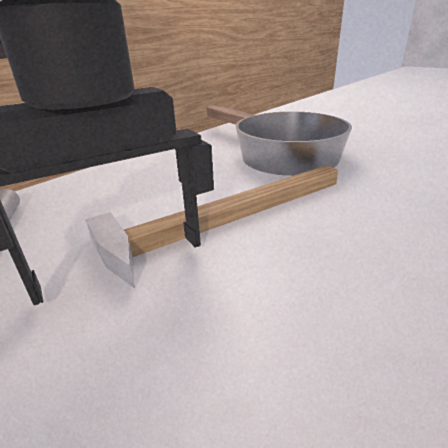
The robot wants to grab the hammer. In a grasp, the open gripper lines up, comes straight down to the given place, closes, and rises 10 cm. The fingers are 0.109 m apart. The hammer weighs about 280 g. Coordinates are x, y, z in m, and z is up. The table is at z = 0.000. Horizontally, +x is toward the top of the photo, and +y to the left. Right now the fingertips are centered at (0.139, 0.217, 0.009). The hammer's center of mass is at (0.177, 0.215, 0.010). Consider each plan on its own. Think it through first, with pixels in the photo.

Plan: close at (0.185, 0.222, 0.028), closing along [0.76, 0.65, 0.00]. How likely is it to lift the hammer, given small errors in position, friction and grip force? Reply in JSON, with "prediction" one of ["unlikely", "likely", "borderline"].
Open fingertips: (100, 192) and (162, 239)
Their height above the table: 0.028 m
Way in: clear.
Between the pads: nothing. They close 0.007 m short of it.
Answer: {"prediction": "unlikely"}

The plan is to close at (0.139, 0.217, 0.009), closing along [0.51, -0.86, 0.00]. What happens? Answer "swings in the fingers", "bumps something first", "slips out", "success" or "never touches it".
Open fingertips: (42, 294) and (189, 242)
Their height above the table: 0.009 m
Way in: clear.
The fingers overlap it by 0.012 m from their tips.
Width at the pads: 0.015 m
Once gripped, the pads press on it about 15° from head-on.
Weight: about 280 g
Center of mass: (136, 236), 0.037 m horizontally from the middle of where it's gripped
The pads can hold that.
Answer: success

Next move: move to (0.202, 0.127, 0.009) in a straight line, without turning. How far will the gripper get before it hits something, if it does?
Path of the gripper's tip: (122, 266) to (241, 218)
Height above the table: 0.009 m to 0.009 m
After 0.048 m, a finger hits the hammer at (104, 247).
Answer: About 0.048 m
